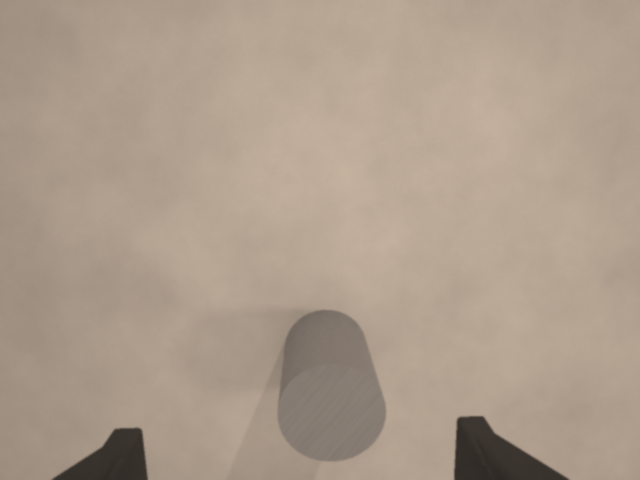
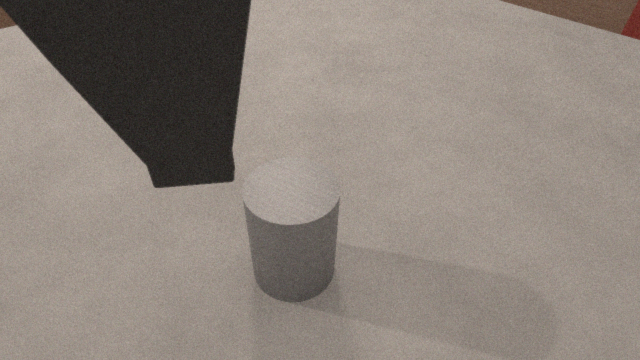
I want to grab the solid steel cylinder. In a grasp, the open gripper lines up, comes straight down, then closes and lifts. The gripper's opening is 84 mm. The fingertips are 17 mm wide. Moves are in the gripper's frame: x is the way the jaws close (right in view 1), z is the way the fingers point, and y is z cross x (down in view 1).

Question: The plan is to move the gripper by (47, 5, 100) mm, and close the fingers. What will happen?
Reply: A finger hits the solid steel cylinder on the way in.

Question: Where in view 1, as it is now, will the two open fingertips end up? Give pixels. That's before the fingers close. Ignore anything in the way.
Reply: (314, 324) and (480, 319)

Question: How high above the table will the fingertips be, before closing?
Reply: 23 mm
